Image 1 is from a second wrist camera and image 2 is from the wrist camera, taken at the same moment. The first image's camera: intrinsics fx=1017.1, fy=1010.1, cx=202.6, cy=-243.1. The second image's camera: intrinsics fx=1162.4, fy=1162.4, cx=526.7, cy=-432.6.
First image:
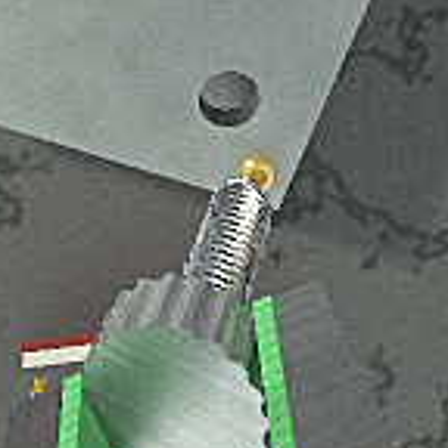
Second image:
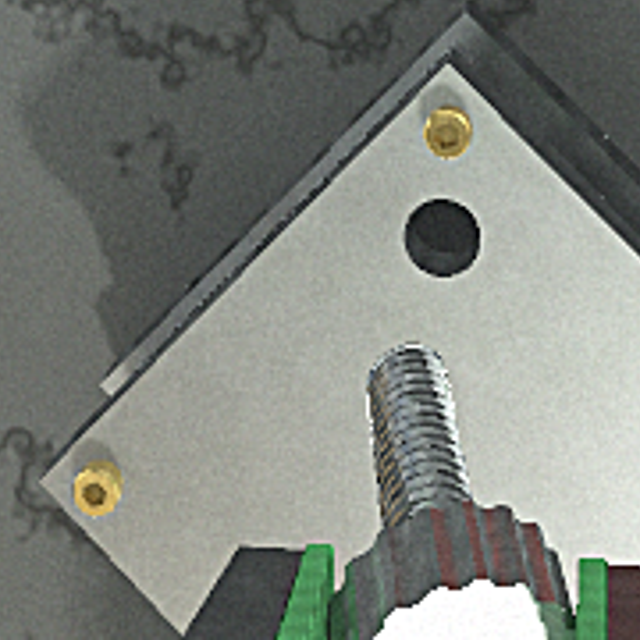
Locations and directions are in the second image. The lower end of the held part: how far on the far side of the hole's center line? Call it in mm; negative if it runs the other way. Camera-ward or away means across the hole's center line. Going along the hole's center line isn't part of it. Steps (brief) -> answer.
The second image: tip at x=405, y=379, hole at x=442, y=238
The first image: tip at x=243, y=204, hole at x=229, y=99
Let g be the gap along the axis, d the offset away from the second image's camera, and s the offset to the right in the second image
s ≈ 0.0 mm
In the second image it looks 12.4 mm out along the axis: 0.5 g + 0.87 d = 12.4
In the first image it looks 12.8 mm out along the axis: 0.51 g - 0.86 d + 0.02 s = 12.8
Solving: g = 25.0 mm, d = -0.1 mm
=> -0.1
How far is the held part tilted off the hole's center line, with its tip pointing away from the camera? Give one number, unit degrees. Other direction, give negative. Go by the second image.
-1
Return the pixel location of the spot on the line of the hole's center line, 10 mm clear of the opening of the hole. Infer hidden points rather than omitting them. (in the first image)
x=234, y=137
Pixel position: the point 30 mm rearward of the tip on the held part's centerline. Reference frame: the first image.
x=176, y=398
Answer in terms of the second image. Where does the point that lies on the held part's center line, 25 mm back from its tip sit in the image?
x=445, y=625
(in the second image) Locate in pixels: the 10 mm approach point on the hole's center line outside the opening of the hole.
x=429, y=288
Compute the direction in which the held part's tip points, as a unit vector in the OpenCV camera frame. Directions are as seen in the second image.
[-0.22, -0.08, 0.97]
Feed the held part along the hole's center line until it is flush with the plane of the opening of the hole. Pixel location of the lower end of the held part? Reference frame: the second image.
x=442, y=237
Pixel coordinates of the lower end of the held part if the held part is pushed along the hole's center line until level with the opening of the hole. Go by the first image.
x=229, y=99
